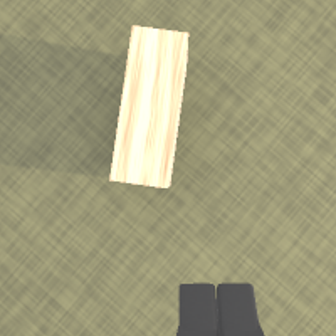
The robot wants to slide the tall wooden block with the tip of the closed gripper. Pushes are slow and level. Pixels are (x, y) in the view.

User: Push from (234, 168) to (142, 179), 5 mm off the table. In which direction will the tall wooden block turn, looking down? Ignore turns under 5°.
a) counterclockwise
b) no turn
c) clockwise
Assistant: c

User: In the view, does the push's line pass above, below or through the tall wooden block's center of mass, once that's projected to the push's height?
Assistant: Below it

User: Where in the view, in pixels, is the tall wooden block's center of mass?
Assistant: (153, 115)

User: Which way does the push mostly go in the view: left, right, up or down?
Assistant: left
